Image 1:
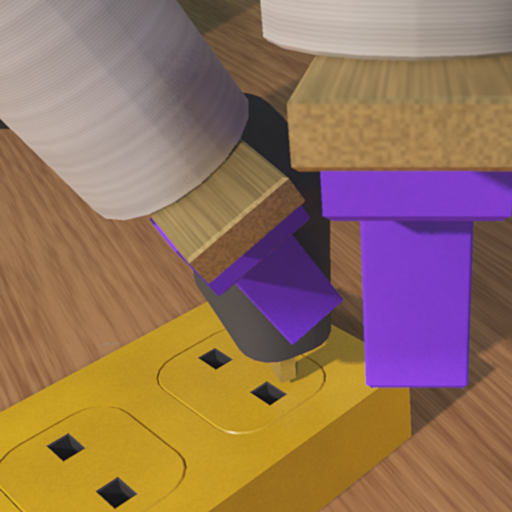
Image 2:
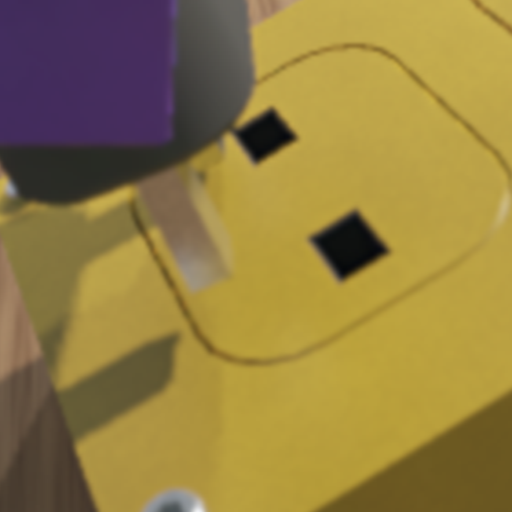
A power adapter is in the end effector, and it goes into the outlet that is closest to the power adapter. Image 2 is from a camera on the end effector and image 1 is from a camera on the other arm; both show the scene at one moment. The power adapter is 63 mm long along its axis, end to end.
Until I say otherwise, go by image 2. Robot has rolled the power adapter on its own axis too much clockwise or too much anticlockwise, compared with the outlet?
clockwise
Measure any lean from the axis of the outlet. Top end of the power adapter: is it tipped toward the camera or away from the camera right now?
away
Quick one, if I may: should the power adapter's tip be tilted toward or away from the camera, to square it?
Away
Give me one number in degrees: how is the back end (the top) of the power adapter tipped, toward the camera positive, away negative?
-9°
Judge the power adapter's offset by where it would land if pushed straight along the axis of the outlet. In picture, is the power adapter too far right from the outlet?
No
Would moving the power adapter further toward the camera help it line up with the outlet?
No
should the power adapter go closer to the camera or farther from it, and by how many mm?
farther from the camera, 1.0 mm
